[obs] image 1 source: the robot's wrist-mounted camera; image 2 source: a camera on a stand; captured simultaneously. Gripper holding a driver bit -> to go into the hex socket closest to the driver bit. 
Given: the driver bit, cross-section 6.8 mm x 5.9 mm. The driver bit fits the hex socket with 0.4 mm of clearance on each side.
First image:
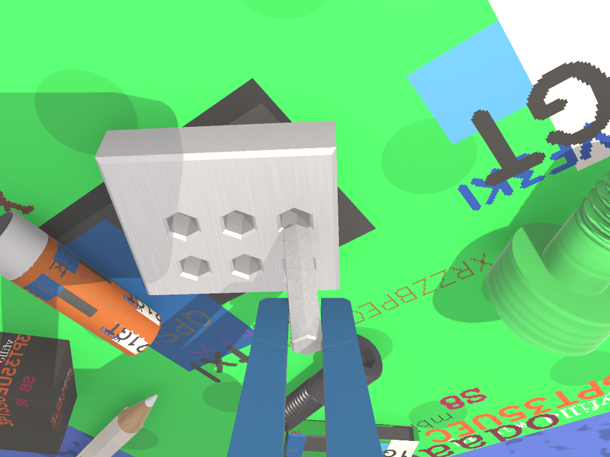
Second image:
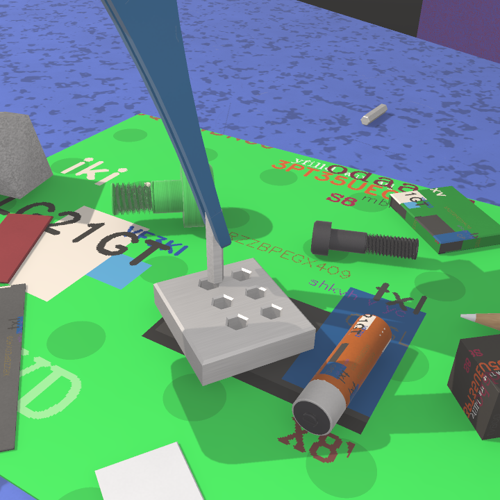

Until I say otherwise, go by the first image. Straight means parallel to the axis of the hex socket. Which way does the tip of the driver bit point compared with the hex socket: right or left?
Left

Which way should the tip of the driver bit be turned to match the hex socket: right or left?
Right

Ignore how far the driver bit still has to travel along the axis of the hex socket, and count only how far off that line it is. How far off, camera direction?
2.9 mm too far from the camera.

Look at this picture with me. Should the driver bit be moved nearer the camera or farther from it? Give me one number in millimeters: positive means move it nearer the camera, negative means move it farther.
+2.9 mm
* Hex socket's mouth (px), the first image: x=295, y=223
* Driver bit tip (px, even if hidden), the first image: x=296, y=233
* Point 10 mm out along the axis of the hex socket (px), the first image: x=294, y=255
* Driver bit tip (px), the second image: x=215, y=280
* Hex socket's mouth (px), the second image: x=208, y=283
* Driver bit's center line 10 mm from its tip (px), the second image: x=215, y=258
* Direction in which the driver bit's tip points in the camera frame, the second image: [0.00, 0.88, 0.47]
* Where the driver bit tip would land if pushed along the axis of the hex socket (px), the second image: x=215, y=281
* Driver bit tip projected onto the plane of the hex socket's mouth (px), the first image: x=296, y=232
